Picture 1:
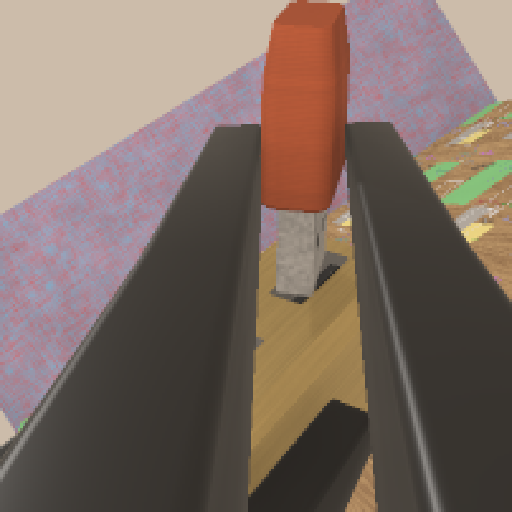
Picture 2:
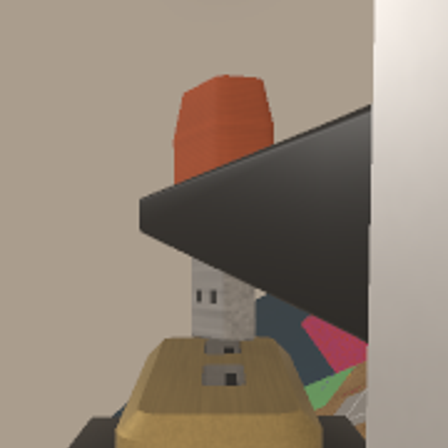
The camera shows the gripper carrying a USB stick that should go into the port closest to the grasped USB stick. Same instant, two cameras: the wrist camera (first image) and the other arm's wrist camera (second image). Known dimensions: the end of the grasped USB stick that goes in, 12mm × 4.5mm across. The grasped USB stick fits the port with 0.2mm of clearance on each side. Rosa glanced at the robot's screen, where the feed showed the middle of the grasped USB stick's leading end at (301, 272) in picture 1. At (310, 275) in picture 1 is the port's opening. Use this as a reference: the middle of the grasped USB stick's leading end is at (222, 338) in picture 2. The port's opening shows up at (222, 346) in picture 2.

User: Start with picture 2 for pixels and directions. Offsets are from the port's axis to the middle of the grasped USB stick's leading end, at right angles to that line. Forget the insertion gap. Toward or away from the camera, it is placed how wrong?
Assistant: Too much toward the camera
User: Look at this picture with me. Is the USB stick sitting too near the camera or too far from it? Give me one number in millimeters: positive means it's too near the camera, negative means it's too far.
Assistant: +2 mm
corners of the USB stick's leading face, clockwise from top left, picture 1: (291, 250), (325, 253), (312, 297), (275, 293)
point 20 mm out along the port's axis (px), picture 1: (307, 131)
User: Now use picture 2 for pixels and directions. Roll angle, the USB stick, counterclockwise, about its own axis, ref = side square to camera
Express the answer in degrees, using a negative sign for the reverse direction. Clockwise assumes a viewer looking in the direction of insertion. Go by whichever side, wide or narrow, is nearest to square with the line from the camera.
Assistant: 22
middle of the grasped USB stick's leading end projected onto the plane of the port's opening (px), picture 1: (301, 282)
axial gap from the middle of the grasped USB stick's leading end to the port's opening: 1 mm
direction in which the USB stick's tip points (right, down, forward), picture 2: [0.00, 1.00, 0.07]
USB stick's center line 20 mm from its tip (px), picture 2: (221, 189)
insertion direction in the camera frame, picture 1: [0.01, 0.94, 0.34]
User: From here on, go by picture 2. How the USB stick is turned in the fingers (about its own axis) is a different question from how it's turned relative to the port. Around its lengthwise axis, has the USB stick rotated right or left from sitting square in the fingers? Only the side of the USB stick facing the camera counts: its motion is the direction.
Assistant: left
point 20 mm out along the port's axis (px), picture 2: (221, 199)
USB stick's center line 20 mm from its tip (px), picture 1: (306, 121)
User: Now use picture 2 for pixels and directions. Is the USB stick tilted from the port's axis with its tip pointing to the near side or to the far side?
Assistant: near side
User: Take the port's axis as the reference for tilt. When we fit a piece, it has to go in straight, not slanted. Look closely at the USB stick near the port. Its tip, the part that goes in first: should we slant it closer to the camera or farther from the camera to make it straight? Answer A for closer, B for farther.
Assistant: B
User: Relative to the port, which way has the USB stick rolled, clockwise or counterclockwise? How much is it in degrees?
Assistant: counterclockwise, 22°
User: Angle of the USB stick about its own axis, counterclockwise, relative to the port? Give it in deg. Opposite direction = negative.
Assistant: 22
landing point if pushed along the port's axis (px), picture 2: (222, 348)
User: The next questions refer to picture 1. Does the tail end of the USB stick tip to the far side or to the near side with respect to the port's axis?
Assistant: far side
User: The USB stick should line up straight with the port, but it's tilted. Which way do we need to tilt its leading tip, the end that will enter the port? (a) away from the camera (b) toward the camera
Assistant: a
